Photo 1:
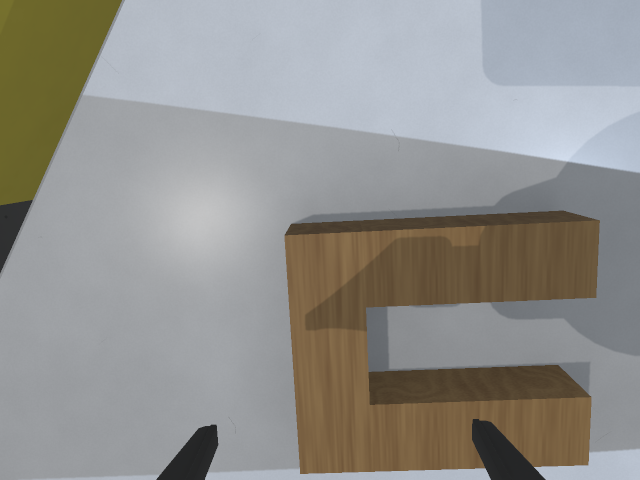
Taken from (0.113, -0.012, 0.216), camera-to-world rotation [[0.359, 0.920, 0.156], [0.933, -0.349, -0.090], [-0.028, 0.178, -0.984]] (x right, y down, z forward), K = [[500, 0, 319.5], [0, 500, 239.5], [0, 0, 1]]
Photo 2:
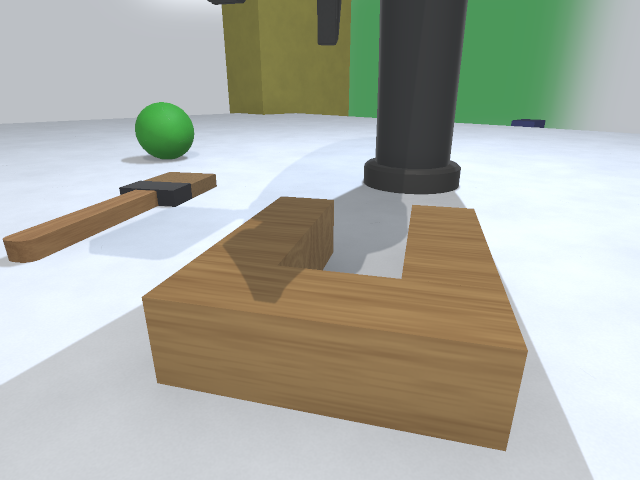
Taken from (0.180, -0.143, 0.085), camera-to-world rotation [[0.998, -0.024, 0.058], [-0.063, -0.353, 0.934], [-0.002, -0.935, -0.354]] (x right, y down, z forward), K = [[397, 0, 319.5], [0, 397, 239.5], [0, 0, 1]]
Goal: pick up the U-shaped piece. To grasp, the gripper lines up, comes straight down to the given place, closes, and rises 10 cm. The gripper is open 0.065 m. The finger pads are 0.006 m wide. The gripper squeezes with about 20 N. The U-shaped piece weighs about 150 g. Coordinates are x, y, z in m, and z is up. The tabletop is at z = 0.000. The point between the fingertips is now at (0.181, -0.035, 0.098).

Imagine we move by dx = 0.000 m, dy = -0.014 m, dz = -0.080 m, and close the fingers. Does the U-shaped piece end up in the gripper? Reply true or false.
true

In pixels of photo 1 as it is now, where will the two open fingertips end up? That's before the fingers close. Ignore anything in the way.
(230, 338) and (387, 333)
